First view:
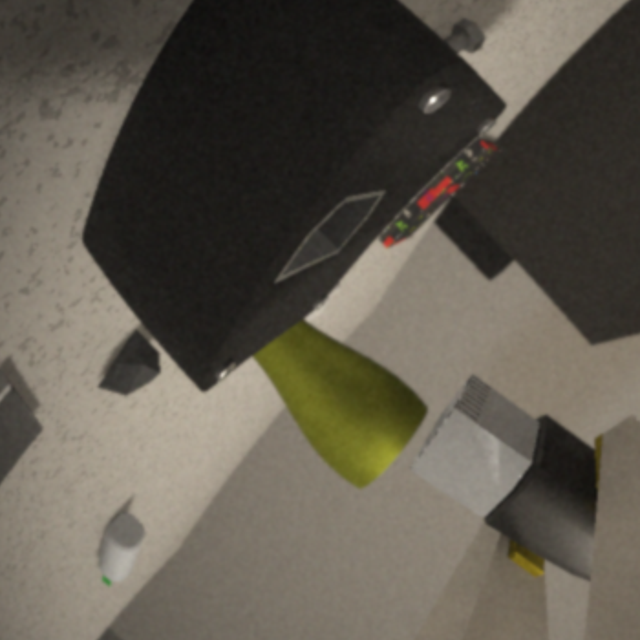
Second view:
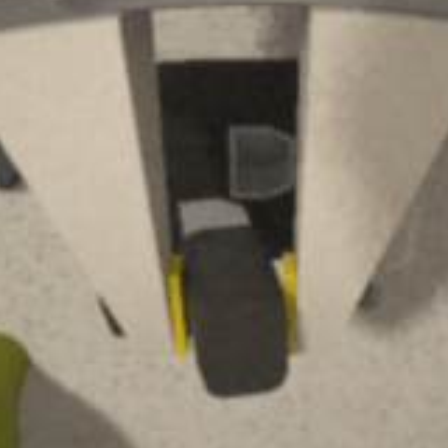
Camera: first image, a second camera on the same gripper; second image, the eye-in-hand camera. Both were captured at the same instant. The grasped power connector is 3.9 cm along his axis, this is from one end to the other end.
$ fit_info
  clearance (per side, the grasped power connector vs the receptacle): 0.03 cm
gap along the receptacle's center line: 3.3 cm
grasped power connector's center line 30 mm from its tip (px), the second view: (236, 319)
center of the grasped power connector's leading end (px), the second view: (213, 235)
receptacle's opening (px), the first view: (336, 230)
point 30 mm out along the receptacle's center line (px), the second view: (261, 227)
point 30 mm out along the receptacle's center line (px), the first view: (472, 368)

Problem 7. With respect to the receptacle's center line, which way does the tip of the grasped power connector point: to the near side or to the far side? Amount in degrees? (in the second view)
far side, 4 degrees
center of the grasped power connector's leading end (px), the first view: (443, 415)
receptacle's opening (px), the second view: (262, 163)
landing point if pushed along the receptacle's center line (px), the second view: (221, 163)
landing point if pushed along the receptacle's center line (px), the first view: (301, 275)

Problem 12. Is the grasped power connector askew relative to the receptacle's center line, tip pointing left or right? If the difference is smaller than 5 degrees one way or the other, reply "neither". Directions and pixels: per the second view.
left

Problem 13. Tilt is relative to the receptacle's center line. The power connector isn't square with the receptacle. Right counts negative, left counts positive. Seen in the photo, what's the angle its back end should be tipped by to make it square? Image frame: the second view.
10°

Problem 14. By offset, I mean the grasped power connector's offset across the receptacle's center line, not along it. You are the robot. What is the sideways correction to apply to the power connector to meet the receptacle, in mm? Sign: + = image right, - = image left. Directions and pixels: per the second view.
+10 mm

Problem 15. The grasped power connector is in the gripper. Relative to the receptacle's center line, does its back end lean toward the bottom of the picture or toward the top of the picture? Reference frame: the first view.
up

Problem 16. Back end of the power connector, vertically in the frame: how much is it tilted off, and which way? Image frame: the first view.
8°, up
